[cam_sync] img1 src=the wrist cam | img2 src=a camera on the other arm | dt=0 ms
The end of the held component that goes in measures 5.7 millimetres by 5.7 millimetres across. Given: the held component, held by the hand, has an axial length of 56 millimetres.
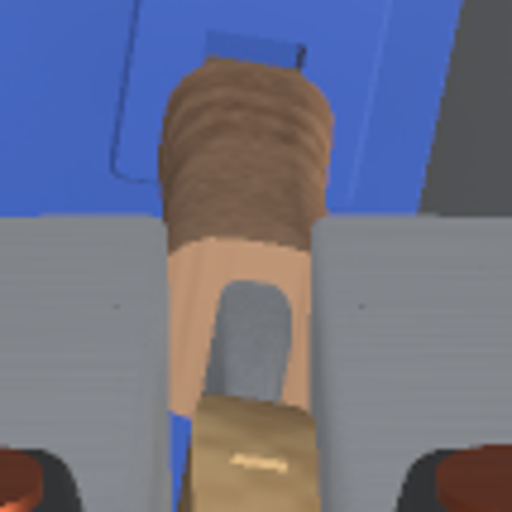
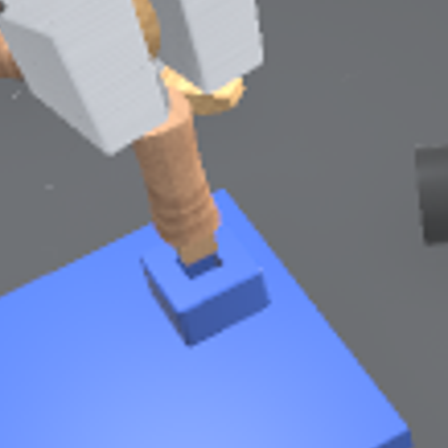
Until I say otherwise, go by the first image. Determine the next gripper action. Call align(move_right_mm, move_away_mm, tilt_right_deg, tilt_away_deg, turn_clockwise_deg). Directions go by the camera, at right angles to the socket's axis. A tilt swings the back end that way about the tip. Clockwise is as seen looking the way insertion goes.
align(0.1, 0.0, 0, 0, 0)

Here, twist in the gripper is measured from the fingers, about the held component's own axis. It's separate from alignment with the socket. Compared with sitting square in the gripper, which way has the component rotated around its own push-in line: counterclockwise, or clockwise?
It has rotated clockwise, by 9 degrees.

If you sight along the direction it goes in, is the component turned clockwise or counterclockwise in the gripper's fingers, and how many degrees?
Clockwise, 9 degrees
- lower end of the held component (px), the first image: x=246, y=105
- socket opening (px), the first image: x=248, y=84
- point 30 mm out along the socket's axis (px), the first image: x=244, y=305
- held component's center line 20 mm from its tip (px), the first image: x=243, y=249
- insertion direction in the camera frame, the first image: [0.01, -0.42, 0.91]
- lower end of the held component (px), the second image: x=194, y=247
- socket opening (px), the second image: x=199, y=261
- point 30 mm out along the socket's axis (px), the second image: x=159, y=125
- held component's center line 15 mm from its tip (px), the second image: x=175, y=181
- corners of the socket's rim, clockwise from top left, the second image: x=174, y=258, x=208, y=241, x=225, y=264, x=190, y=282
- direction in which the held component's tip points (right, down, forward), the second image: [0.06, 0.71, 0.70]
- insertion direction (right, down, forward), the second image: [0.07, 0.71, 0.70]
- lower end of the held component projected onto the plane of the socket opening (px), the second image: x=199, y=262
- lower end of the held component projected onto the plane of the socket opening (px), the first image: x=246, y=84

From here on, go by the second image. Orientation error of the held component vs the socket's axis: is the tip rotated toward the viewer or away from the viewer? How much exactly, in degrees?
0°
